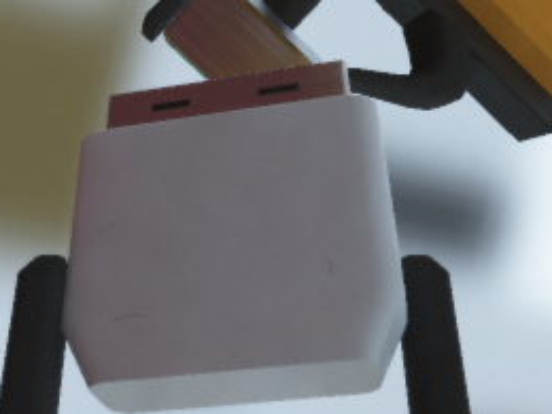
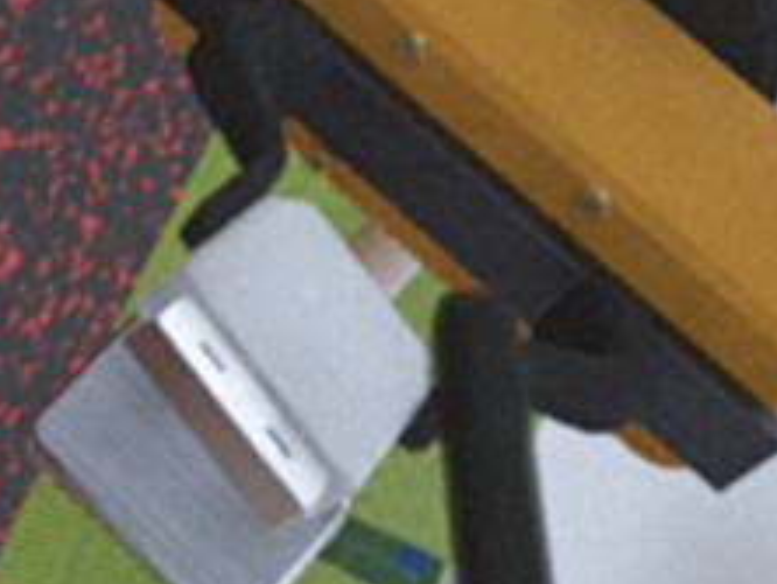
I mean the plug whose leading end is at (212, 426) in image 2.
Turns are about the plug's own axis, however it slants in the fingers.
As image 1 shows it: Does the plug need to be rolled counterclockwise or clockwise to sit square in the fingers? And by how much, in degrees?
12° clockwise
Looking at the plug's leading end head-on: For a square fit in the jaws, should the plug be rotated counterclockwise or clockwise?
Counterclockwise
